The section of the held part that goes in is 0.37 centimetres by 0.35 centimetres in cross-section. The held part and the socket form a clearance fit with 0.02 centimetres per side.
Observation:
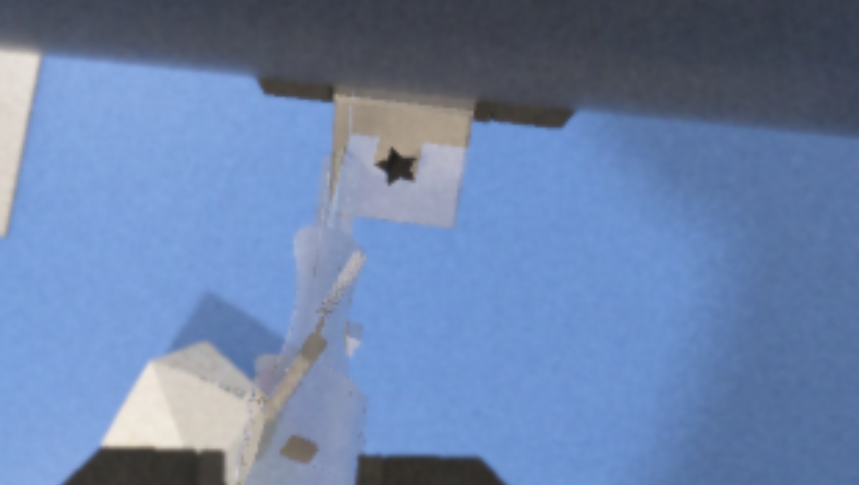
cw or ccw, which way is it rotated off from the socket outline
cw
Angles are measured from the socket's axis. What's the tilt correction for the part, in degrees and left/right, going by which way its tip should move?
5° right
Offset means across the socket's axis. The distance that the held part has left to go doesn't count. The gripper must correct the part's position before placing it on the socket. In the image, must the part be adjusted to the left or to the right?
To the right
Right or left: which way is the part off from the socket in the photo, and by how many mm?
Left, 5.5 mm
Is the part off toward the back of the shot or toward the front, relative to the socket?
Toward the back
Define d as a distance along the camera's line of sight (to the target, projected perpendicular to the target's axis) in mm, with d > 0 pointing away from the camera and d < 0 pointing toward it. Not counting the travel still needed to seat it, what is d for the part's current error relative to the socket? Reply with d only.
1.0
